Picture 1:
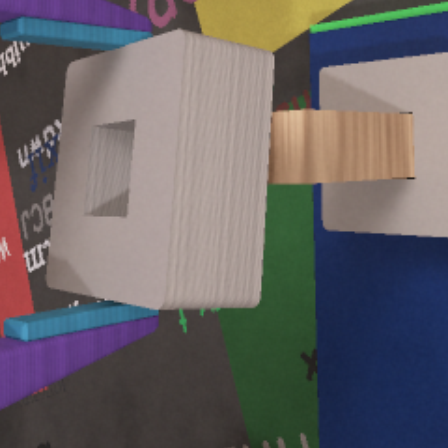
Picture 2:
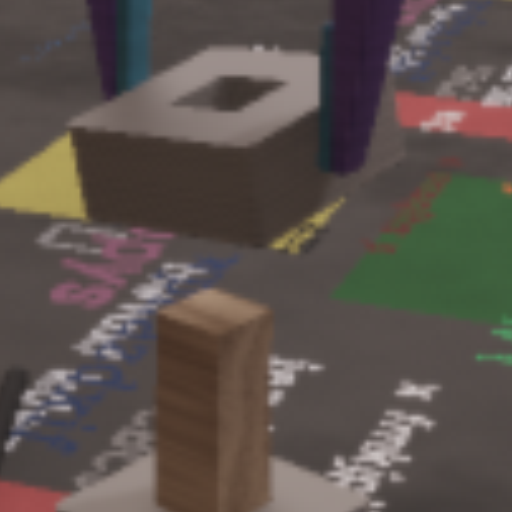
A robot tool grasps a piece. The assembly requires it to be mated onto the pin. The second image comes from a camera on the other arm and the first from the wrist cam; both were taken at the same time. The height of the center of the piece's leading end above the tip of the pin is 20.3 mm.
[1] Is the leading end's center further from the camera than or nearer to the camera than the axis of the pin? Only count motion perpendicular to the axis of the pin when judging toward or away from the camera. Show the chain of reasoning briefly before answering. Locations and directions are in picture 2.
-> Picture 2: leading end at (246, 187), pin at (214, 310)
Picture 1: leading end at (197, 178), pin at (280, 147)
Let g be the gap along the axis, d the offset away from picture 2's camera, and s the offset to the right in picture 2
s ≈ 4.6 mm
In picture 2 it looks 17.9 mm out along the axis: 0.92 g + 0.39 d = 17.9
In picture 1 it looks 12.8 mm out along the axis: 0.69 g - 0.55 d - 0.48 s = 12.8
Solving: g = 20.3 mm, d = -1.9 mm
=> nearer

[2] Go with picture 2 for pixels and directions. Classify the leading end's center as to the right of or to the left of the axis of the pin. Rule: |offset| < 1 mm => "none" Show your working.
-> Leading end at (246, 187), pin at (214, 310)
Gap along the axis ≈ 20.3 mm
Pushed straight on, it lands at (244, 315)
Its miss has a component of 30.3 px to the right
Scale that way ≈ 6.58 px/mm
Offset = 30.3 / 6.58 = 4.6 mm
=> right

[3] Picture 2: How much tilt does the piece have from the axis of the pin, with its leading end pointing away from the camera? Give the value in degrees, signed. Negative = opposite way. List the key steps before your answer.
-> If it were straight, the piece would be seen about 70° from end-on
It's seen about 69° from end-on
Its back end leans 70 - 69 = 1° nearer to the camera, so its leading end points further from the camera
=> 1

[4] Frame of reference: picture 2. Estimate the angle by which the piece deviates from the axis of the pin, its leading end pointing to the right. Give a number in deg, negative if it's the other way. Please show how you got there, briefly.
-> Leading end at (246, 187)
10 mm back along its center line: (235, 125)
If it were straight, that would be at (247, 123)
The difference has a component of 11.8 px to the left
At about 6.71 px/mm, that's 11.8 / 6.71 = 1.8 mm
Its back end leans asin(1.8 / 10) = 10° that way, so its leading end points to the right
=> 10

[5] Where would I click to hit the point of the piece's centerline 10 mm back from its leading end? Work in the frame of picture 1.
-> (140, 172)

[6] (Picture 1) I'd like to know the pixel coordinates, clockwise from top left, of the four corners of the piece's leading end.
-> (148, 78), (276, 49), (261, 309), (131, 286)

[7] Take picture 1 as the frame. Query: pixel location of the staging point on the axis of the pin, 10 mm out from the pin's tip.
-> (238, 147)

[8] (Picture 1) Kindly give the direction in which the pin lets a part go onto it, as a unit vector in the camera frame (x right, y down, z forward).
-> [0.67, 0.03, 0.74]

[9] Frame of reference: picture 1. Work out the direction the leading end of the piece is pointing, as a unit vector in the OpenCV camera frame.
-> [0.76, 0.14, 0.64]

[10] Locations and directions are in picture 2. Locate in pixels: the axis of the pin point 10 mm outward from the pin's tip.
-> (215, 248)

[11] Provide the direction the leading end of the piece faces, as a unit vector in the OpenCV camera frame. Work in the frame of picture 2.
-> [0.17, 0.97, 0.18]

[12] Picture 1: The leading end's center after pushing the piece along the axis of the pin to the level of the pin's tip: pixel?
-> (287, 174)

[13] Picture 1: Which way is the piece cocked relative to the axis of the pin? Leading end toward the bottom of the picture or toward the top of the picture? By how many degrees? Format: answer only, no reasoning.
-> 7° down

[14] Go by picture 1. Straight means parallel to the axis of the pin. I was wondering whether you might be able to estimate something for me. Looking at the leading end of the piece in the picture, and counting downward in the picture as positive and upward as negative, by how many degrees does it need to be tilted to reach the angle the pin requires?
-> -7°

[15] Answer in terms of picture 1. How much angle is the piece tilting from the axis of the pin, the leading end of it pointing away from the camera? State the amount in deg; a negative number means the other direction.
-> -7

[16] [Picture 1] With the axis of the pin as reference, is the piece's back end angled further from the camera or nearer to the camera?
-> further
